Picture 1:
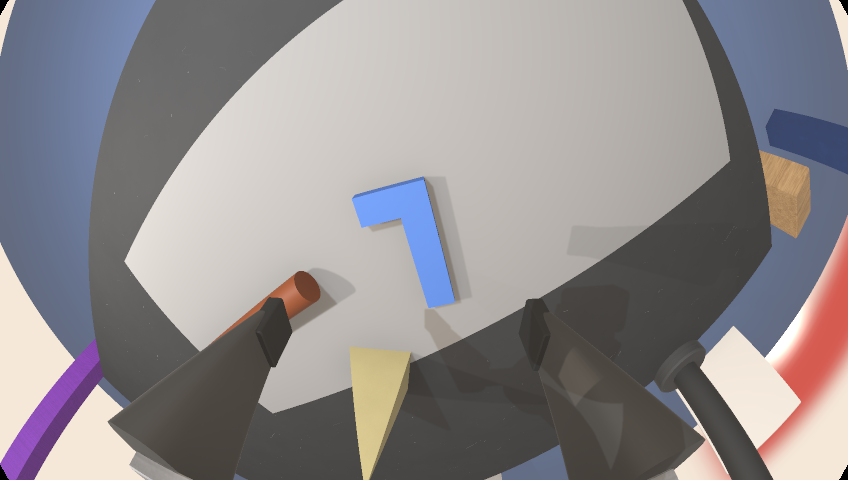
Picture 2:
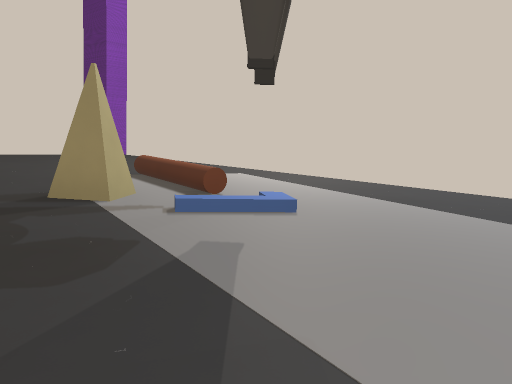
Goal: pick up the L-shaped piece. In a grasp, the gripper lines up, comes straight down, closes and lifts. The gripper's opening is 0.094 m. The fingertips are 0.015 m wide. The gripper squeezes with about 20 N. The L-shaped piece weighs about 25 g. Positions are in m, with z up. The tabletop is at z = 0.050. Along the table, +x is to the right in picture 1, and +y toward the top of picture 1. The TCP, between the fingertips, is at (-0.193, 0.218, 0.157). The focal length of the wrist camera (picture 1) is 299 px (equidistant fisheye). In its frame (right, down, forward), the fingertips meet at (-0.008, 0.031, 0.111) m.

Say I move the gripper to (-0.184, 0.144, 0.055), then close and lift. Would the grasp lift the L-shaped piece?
No

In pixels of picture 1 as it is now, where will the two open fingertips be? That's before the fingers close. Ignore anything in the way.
(365, 310) and (480, 310)

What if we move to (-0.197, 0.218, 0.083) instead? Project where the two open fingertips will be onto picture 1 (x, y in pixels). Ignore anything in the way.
(327, 241) and (480, 240)

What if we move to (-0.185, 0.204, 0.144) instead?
(320, 324) and (525, 323)

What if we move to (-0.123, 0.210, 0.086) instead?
(447, 256) and (585, 254)

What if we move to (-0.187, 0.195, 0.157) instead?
(312, 356) and (524, 355)
